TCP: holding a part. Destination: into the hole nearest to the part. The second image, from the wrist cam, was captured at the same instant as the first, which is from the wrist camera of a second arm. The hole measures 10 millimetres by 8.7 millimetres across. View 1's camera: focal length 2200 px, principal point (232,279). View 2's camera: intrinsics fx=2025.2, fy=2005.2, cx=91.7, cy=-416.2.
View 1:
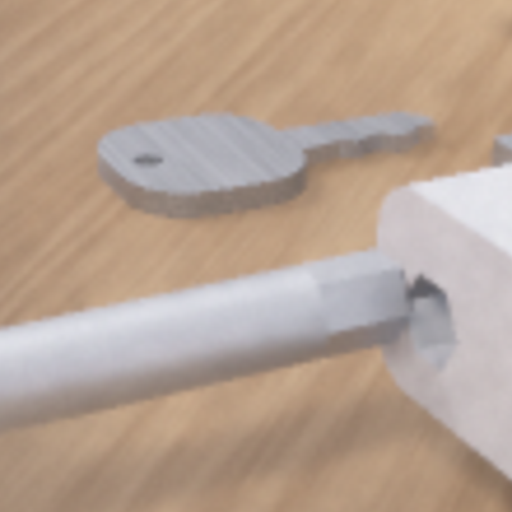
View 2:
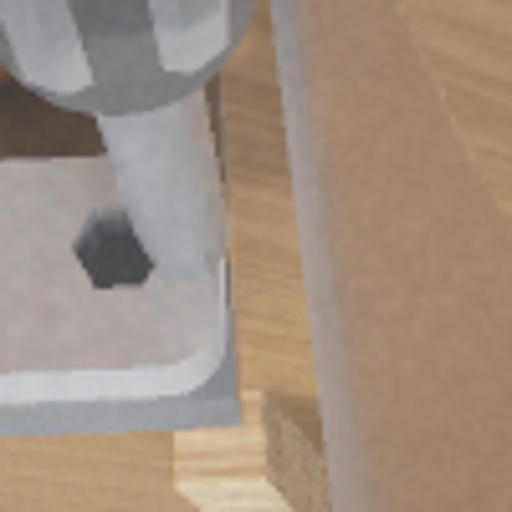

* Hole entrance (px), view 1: (430,322)
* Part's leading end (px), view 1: (391,293)
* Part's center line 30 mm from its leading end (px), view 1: (119,355)
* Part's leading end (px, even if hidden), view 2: (186,241)
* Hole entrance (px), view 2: (118,245)
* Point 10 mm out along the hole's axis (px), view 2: (108,218)
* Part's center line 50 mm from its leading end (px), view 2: (142,77)
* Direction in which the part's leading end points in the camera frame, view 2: [0.11, 0.55, 0.83]
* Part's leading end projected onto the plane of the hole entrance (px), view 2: (186,242)
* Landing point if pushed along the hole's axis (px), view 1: (392,293)
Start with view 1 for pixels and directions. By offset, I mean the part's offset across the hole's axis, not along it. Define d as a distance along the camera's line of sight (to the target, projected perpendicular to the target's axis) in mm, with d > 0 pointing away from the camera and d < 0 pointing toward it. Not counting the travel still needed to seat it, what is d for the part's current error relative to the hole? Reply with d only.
6.2
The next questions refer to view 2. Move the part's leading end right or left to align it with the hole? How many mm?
Left, 6.9 mm
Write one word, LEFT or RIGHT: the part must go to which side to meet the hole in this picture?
LEFT
